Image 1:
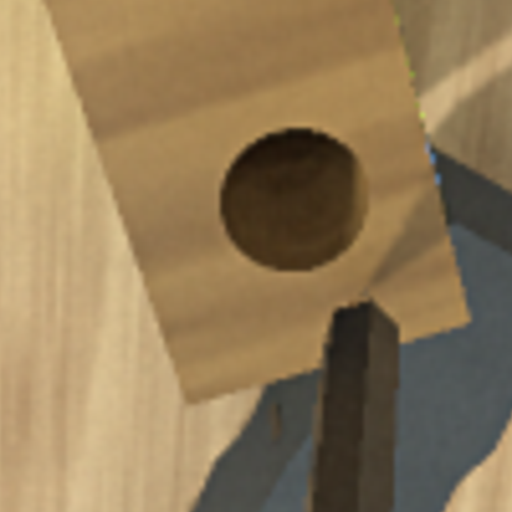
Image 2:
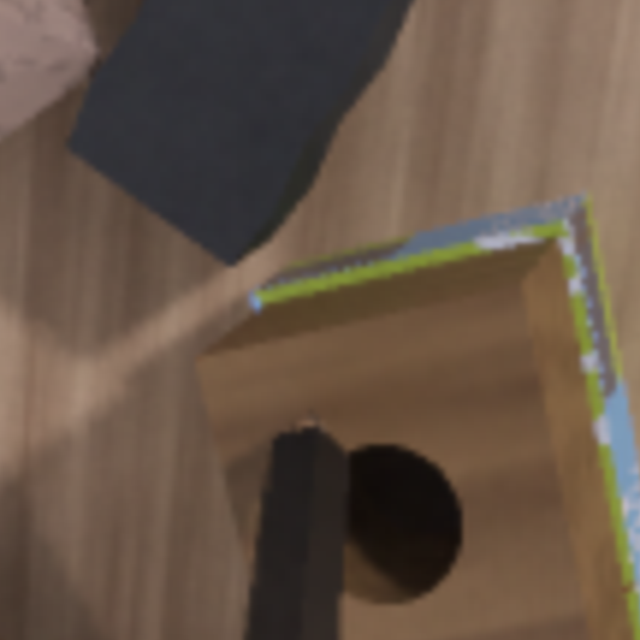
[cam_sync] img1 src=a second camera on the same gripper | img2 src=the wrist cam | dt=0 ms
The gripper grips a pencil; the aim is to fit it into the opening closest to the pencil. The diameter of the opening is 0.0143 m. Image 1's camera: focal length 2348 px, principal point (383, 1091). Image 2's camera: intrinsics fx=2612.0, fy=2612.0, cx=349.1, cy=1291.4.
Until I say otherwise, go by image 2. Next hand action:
Swing the pencil's tail end 9° to the left and 9° toward the top of the picture, pivoting on its leading end. Shift the pencil 6.5 mm to the right and 9.4 mm toward the bottom of the picture. Then push it straight in.
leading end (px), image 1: (364, 294)
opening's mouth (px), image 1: (294, 201)
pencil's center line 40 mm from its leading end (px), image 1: (351, 460)
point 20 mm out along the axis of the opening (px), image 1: (318, 307)
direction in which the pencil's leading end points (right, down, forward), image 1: [0.02, -0.62, 0.78]
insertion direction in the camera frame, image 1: [-0.13, -0.73, 0.68]
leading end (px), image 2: (311, 417)
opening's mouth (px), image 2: (384, 525)
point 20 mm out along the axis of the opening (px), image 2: (345, 581)
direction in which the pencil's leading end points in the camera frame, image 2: [0.02, -0.62, 0.78]
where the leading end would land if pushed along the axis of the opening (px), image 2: (313, 415)
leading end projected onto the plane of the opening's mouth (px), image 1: (363, 289)
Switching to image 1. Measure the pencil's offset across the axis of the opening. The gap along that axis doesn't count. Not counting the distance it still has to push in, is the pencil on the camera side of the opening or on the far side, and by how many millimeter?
On the far side, 10.5 mm.
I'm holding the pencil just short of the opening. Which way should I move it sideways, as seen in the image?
Left.
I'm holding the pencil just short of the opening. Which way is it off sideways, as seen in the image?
Right.
